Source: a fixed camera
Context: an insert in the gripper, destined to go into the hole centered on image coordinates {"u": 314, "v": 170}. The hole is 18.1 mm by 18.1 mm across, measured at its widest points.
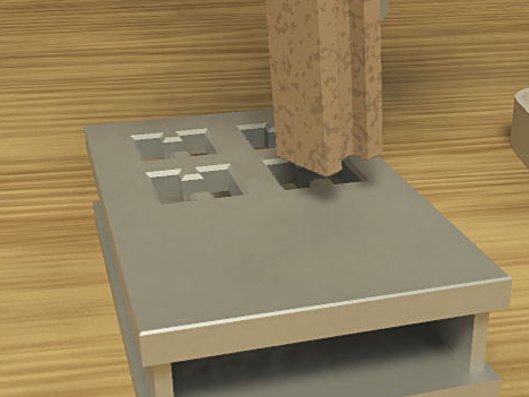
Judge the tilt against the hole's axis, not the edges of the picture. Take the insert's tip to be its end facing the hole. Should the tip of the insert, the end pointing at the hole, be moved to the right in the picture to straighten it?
No
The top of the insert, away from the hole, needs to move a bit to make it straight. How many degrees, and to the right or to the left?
2.9° to the right
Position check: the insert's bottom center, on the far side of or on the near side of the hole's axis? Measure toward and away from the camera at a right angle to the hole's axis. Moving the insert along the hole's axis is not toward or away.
Near side
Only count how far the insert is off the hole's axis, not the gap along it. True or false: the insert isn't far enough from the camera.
True
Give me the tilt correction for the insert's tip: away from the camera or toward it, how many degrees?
Toward the camera, 2.9°
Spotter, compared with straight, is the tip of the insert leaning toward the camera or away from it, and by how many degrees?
Away from the camera, 2.9°
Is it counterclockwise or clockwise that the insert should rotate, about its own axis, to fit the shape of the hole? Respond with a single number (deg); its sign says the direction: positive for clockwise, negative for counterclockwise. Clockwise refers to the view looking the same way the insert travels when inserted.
23.3
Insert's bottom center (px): (329, 157)
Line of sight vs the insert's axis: 67.2 deg
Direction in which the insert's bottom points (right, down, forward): [0.05, 0.87, 0.50]
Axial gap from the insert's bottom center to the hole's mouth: 8 mm
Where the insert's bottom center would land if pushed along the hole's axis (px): (329, 194)
